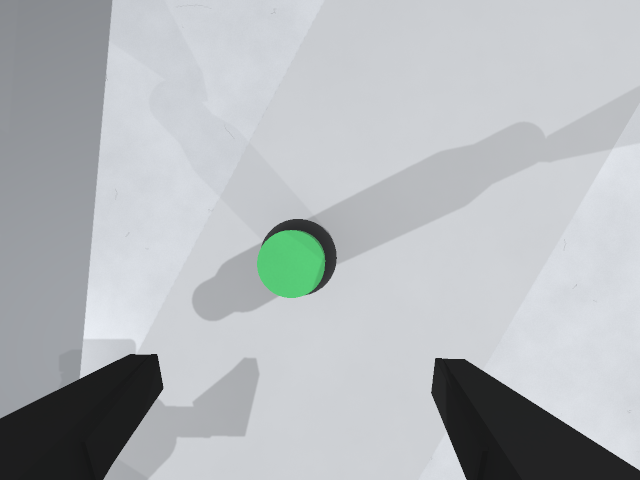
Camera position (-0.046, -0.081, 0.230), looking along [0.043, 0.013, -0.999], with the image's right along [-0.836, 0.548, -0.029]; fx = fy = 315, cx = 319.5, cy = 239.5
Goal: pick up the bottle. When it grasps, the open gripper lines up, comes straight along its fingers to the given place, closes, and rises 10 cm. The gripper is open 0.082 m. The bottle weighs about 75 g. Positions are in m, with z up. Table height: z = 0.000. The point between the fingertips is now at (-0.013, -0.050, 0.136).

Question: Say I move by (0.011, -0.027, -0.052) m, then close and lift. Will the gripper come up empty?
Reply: Yes.

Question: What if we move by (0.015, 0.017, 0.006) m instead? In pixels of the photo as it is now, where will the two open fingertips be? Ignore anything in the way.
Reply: (139, 459) and (426, 466)

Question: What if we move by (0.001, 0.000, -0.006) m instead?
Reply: (169, 363) and (424, 367)

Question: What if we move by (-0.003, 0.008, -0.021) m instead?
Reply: (210, 360) and (433, 363)

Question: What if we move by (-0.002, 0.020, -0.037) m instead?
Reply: (238, 368) and (434, 371)

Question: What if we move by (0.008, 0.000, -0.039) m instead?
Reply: (193, 340) and (385, 343)

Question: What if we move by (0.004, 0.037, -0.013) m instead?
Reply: (229, 448) and (468, 454)

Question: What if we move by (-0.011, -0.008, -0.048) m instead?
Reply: (227, 296) and (408, 298)
